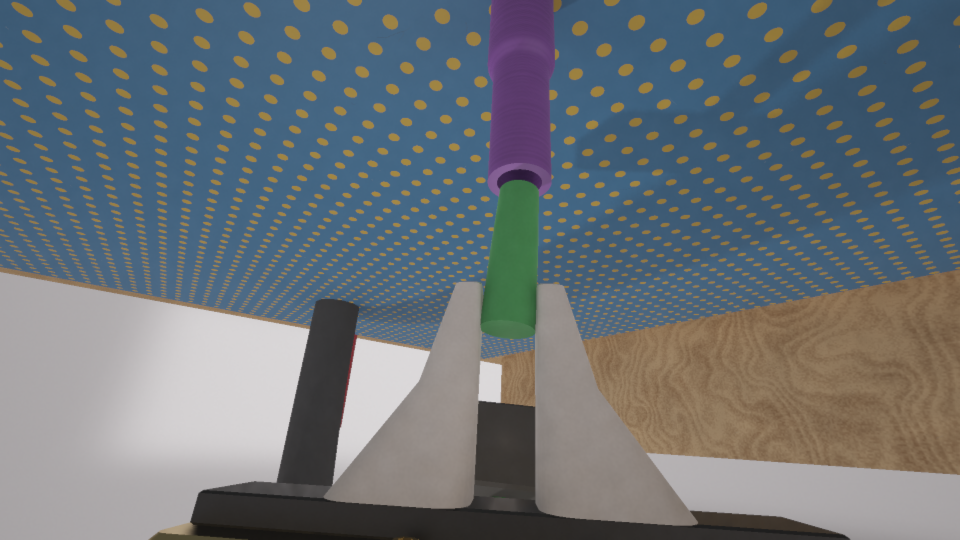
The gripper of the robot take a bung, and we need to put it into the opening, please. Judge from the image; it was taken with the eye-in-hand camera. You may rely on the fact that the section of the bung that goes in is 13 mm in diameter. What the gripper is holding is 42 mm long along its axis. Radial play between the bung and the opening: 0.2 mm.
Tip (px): (519, 192)
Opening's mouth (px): (519, 183)
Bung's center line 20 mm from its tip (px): (514, 252)
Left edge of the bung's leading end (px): (499, 192)
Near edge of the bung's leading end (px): (519, 180)
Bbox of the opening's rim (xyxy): [497, 169, 542, 195]
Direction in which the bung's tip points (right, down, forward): [0.11, -0.89, 0.45]
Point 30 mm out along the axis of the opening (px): (517, 276)
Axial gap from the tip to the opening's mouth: 4 mm
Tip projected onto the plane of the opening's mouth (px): (519, 180)

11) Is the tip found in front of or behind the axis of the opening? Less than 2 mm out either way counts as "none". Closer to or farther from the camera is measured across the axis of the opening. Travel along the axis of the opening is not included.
none

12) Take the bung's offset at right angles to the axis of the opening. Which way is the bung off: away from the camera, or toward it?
toward

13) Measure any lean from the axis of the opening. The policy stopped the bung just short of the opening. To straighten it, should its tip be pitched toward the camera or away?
Its tip should be pitched toward the camera.

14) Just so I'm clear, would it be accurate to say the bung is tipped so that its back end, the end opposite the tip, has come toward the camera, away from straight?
Yes

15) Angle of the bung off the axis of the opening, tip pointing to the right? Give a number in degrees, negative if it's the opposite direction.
3

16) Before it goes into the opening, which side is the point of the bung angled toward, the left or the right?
It's angled toward the right.
